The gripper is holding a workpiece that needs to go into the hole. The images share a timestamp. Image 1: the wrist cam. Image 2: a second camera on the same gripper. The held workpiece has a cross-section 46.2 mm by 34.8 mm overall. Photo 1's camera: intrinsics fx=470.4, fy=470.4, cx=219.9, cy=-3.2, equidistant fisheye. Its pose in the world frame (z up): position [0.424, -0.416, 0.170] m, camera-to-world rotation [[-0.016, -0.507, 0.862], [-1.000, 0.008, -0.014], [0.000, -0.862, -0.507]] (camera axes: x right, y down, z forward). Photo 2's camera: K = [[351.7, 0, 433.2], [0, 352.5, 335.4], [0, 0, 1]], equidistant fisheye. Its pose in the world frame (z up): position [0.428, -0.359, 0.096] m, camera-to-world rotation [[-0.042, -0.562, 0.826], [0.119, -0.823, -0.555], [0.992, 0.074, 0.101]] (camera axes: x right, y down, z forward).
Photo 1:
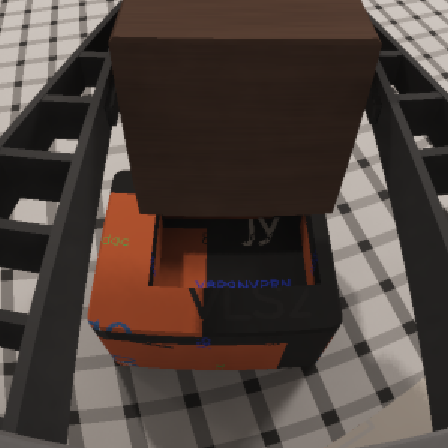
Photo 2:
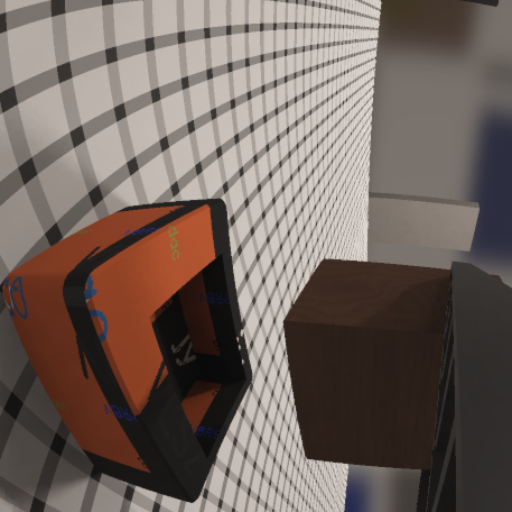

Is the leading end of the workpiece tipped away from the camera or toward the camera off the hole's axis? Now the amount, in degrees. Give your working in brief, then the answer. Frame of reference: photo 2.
If it were straight, the workpiece would be seen about 76° from end-on
It's seen about 76° from end-on
Its rear end leans 76 - 76 = 0°
Answer: 0°
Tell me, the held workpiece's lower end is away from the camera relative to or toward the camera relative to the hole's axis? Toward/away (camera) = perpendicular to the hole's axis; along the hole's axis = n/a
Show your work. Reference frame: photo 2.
Photo 2: leading end at (309, 358), hole at (208, 356)
Photo 1: leading end at (235, 163), hole at (233, 233)
Let g be the gap along the axis, d the offset away from photo 2's camera, and s the offset downward in photo 2
s ≈ -2.1 mm
In photo 2 it looks 28.4 mm out along the axis: 0.86 g + 0.51 d + 0.01 s = 28.4
In photo 1 it looks -0.4 mm across the axis (right is positive): 0.59 d + 0.81 s = -0.4
Solving: g = 31.7 mm, d = 2.2 mm
Answer: Away
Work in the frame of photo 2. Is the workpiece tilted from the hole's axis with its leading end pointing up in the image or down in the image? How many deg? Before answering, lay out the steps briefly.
Leading end at (309, 358)
30 mm back along its center line: (415, 368)
If it were straight, that would be at (416, 367)
The difference has a component of 1.4 px down in the image
At about 3.61 px/mm, that's 1.4 / 3.61 = 0.4 mm
Its rear end leans asin(0.4 / 30) = 1° that way, so its leading end points up in the image
Answer: Up, 1°
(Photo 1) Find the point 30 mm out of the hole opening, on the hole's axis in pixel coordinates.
(236, 176)
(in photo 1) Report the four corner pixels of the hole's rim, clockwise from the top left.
(159, 184), (305, 183), (320, 283), (148, 285)
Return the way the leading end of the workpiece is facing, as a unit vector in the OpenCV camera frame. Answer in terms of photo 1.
[-0.01, 0.86, 0.51]
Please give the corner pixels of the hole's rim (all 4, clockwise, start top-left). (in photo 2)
(149, 316), (222, 252), (246, 379), (207, 459)
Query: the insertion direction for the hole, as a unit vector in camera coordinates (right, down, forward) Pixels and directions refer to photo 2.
[-0.99, -0.07, -0.10]
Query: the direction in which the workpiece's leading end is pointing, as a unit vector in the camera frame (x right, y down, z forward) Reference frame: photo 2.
[-0.99, -0.09, -0.10]
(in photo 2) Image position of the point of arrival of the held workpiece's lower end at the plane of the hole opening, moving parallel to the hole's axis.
(212, 349)
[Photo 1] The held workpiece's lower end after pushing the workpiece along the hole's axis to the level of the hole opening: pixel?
(232, 225)
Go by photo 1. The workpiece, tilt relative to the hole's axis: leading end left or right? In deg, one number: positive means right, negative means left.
-1
